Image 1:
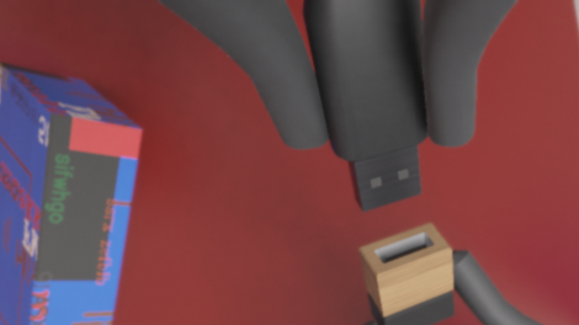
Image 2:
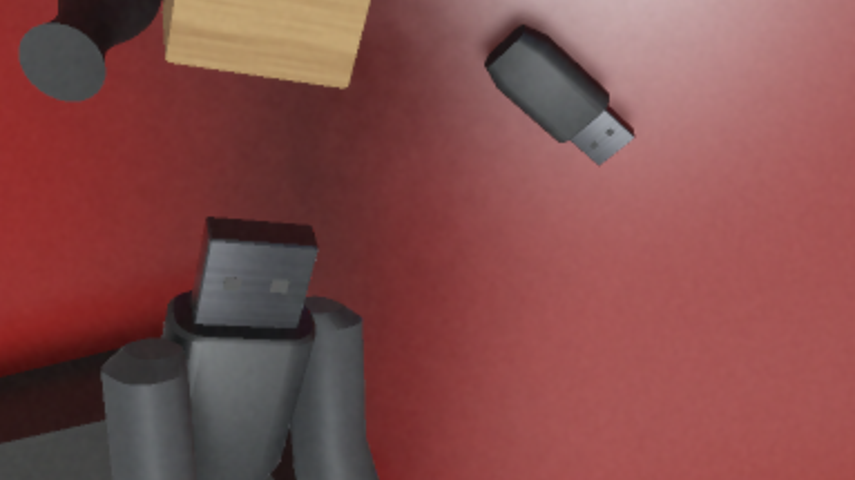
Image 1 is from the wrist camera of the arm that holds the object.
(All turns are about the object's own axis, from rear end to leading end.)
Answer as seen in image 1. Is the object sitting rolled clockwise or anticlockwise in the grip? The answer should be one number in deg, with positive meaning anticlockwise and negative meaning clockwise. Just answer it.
25.2

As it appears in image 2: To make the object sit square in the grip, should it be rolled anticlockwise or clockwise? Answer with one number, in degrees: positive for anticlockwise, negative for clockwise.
25.2

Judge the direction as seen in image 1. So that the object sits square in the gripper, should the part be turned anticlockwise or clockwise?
clockwise
